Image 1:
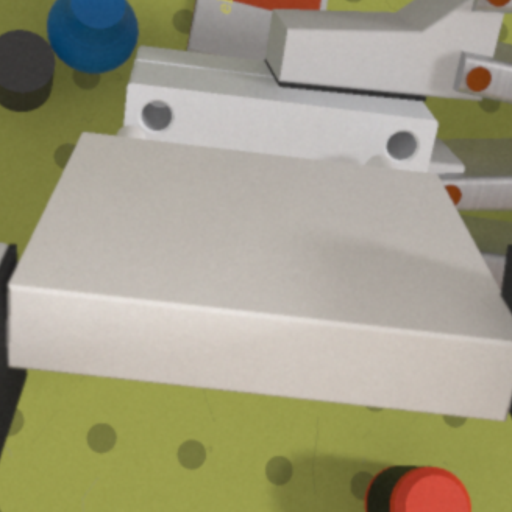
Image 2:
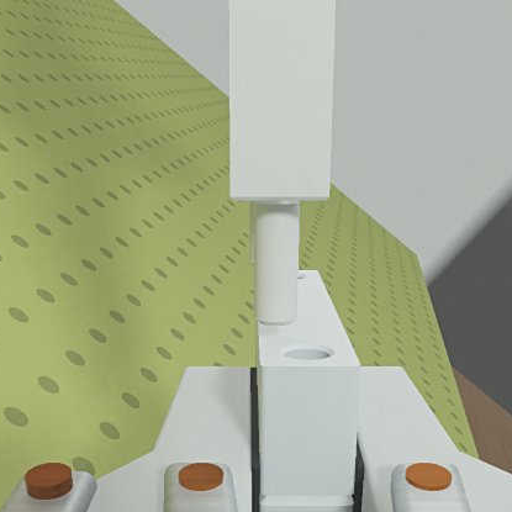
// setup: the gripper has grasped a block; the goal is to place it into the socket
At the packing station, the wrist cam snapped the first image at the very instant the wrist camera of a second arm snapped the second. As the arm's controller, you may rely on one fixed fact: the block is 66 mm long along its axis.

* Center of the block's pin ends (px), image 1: (255,152)
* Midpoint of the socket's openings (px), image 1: (280,131)
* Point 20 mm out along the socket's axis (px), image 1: (289,173)
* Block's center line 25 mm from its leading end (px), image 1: (257,209)
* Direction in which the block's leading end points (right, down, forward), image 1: [0.02, -0.41, 0.91]
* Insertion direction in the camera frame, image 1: [-0.01, -0.42, 0.91]
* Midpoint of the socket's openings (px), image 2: (295,306)
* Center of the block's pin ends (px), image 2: (268,288)
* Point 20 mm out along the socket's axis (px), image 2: (298,155)
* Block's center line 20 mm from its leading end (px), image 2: (269,141)
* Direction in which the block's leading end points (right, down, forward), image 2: [0.00, 0.96, 0.29]
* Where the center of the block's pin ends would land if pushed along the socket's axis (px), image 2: (268,300)
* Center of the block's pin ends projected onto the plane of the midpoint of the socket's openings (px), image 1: (254,149)
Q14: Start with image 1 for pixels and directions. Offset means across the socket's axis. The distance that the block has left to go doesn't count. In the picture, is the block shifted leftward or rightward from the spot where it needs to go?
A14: It's shifted leftward.
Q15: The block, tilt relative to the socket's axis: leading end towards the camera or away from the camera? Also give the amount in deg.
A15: 1 deg away
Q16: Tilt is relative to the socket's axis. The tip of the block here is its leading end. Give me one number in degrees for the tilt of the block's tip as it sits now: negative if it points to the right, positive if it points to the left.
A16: -2°
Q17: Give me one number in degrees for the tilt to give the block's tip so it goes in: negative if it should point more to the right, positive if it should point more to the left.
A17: +2°
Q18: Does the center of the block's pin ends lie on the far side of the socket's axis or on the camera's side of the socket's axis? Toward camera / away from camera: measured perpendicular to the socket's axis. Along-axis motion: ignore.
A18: Far side
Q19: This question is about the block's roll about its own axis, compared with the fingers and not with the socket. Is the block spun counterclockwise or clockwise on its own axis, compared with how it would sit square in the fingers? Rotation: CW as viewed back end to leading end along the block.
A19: Clockwise
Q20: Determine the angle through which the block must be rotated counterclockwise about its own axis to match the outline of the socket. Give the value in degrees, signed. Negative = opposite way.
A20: -1
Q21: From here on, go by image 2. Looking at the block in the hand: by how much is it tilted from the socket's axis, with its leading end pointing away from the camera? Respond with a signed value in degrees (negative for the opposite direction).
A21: -2
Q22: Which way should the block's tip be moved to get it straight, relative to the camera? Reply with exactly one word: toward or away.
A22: away
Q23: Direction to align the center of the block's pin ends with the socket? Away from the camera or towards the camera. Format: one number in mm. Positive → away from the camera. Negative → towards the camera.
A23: -3.6
